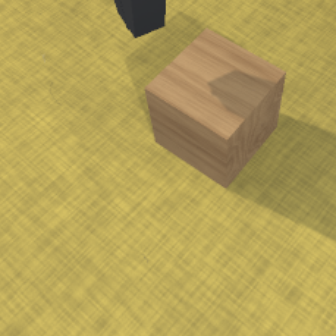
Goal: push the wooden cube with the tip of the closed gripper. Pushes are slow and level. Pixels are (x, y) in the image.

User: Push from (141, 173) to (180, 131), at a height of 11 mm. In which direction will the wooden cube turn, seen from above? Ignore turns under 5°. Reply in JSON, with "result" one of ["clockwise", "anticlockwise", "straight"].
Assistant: {"result": "clockwise"}
